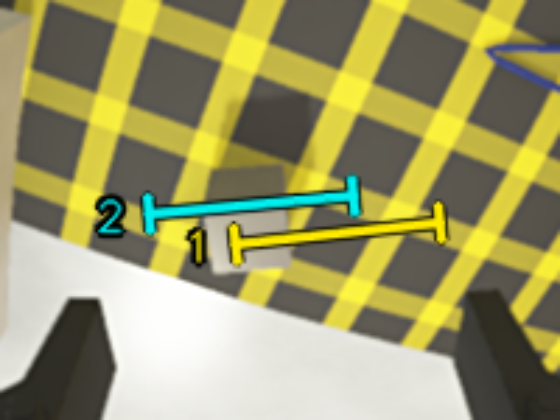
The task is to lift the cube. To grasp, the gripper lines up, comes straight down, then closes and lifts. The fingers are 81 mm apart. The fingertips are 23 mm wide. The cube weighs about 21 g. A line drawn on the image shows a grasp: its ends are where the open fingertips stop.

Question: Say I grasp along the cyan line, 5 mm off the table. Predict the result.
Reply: It's held firmly, and lifts cleanly.
